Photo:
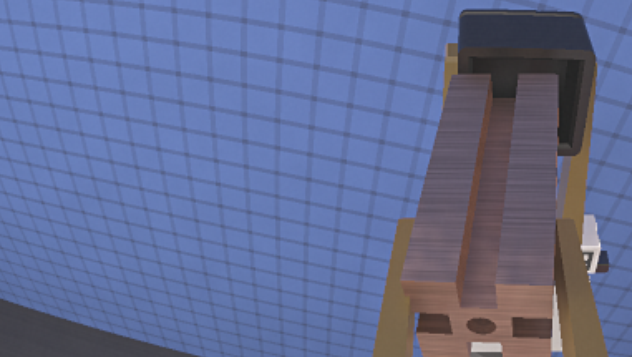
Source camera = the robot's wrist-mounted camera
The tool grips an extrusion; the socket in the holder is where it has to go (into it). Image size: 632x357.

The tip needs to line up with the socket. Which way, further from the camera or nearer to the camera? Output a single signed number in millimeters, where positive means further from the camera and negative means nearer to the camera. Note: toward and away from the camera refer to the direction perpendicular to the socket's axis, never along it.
-0.9

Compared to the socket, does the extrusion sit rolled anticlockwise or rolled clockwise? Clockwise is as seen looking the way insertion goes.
Anticlockwise

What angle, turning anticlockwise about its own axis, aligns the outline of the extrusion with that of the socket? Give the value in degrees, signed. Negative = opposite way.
-6

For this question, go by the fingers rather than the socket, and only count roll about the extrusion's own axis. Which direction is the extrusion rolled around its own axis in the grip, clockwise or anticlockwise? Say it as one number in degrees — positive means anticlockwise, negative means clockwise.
6

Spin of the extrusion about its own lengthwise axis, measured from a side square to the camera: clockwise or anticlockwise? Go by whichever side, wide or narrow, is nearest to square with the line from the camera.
Anticlockwise
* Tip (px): (507, 116)
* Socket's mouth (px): (523, 105)
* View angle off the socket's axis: 35°
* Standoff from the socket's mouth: 3.7 mm
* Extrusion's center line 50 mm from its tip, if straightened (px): (517, 242)
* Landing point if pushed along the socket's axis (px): (506, 109)
